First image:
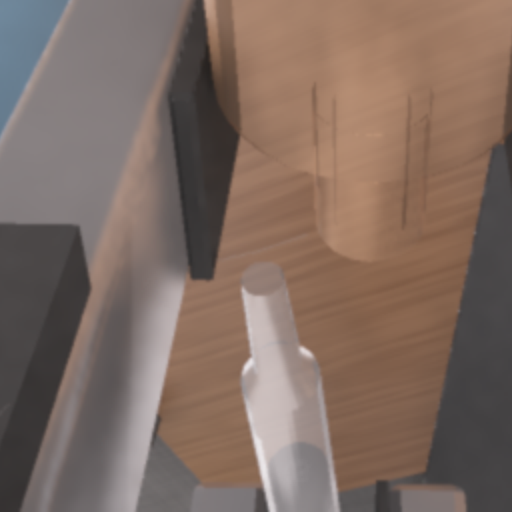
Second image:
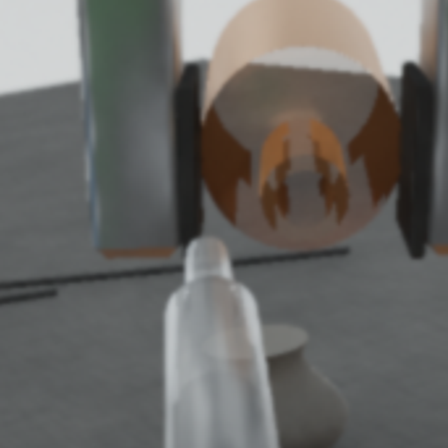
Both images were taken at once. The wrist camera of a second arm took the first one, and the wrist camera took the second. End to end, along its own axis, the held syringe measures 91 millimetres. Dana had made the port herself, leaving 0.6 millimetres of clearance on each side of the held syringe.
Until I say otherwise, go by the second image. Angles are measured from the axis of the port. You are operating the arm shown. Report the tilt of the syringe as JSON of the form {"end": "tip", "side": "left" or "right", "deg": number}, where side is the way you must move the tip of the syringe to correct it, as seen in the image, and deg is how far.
{"end": "tip", "side": "right", "deg": 4}
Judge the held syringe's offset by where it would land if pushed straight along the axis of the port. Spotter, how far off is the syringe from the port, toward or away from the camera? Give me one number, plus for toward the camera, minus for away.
-2.5 mm
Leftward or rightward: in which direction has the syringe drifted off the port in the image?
Leftward
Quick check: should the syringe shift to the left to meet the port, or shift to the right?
It should shift to the right.
